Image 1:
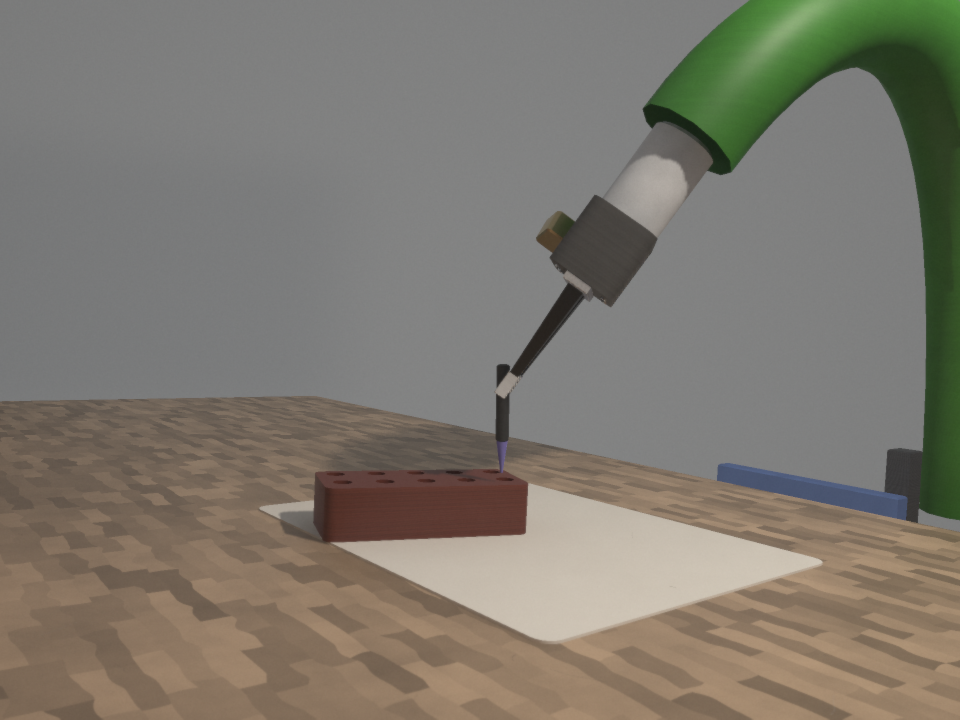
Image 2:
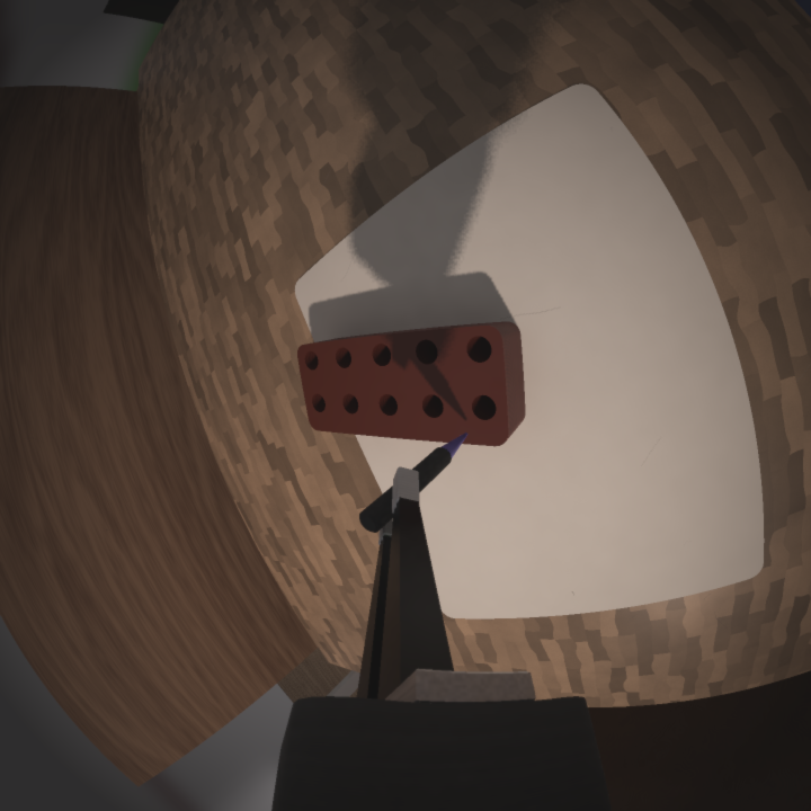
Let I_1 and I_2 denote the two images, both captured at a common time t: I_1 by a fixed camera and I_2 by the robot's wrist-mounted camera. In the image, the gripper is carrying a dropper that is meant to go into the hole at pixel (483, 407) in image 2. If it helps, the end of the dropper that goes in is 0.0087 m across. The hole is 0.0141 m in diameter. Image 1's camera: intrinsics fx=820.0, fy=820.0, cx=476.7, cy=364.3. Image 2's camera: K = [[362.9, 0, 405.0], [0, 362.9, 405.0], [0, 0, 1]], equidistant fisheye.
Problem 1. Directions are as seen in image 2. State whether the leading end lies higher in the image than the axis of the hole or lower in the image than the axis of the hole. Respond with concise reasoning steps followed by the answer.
Leading end at (466,433), hole at (483,407)
Gap along the axis ≈ 7.7 mm
Pushed straight in, it lands at (471,429)
Its miss has a component of 23.8 px toward the bottom of the picture
Scale that way ≈ 1.71 px/mm
Offset = 23.8 / 1.71 = 13.9 mm
Answer: lower

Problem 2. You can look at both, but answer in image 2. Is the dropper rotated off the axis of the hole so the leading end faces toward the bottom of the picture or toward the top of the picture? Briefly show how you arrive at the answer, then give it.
Leading end at (466,433)
50 mm back along its center line: (415,480)
If it were straight, that would be at (420,471)
The difference has a component of 11.1 px toward the bottom of the picture
At about 1.99 px/mm, that's 11.1 / 1.99 = 5.6 mm
Its tail end leans asin(5.6 / 50) = 6° that way, so its leading end points toward the top of the picture
Answer: up

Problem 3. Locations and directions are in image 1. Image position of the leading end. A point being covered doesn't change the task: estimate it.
(501,472)

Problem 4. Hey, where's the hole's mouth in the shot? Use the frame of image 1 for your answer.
(504,479)

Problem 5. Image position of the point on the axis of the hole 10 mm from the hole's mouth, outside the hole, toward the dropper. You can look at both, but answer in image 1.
(505,466)

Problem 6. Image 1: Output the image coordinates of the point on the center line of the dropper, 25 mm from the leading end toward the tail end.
(502,440)

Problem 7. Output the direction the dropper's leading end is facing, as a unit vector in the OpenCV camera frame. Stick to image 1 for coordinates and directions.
[-0.01, 0.99, 0.17]

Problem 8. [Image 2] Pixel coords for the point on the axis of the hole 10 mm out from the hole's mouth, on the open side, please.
(477,412)

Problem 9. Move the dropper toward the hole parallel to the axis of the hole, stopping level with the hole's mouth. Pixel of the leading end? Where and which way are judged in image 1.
(500,482)
